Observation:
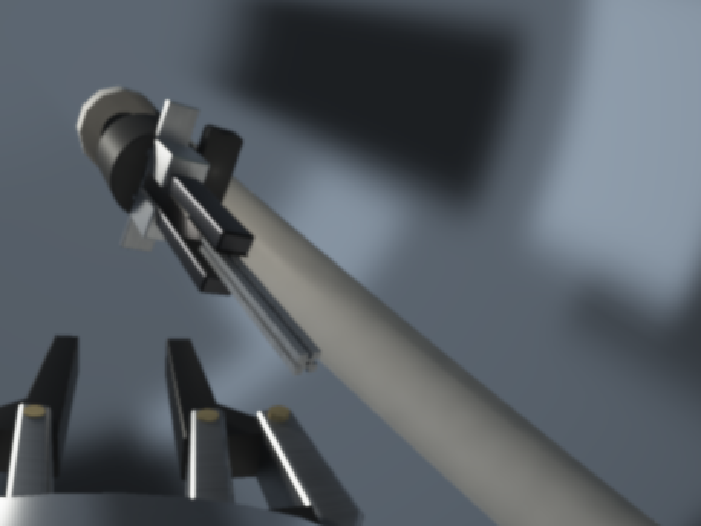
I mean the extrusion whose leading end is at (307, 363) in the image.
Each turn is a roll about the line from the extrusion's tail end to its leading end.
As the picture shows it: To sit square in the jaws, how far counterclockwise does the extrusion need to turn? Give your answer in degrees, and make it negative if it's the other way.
-12
